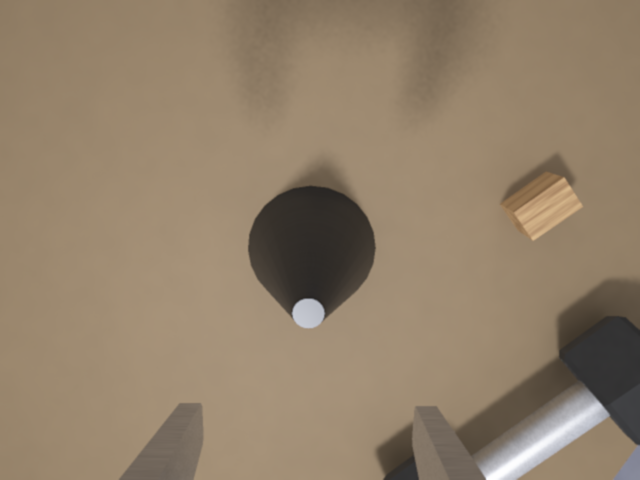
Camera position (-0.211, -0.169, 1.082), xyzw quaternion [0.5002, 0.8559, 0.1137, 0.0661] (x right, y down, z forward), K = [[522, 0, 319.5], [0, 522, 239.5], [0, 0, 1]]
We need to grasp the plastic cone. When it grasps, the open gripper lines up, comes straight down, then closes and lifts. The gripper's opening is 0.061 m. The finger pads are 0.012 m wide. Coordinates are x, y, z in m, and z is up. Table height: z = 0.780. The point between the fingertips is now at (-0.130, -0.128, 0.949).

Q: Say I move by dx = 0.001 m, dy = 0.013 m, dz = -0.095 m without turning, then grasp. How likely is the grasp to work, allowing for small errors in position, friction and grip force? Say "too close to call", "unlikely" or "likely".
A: too close to call

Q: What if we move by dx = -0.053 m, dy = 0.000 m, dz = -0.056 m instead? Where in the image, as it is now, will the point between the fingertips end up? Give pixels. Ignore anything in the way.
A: (381, 222)

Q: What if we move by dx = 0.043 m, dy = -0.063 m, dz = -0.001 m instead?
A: (50, 438)

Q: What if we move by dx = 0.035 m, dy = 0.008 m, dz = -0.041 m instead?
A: (285, 436)

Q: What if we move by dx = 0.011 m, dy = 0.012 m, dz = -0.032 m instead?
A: (325, 406)

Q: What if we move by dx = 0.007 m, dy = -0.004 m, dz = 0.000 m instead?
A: (283, 433)

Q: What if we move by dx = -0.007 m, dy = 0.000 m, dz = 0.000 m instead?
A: (319, 404)

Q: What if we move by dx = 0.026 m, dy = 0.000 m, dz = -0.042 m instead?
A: (277, 408)

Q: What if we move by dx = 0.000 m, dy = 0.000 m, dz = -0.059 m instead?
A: (311, 334)
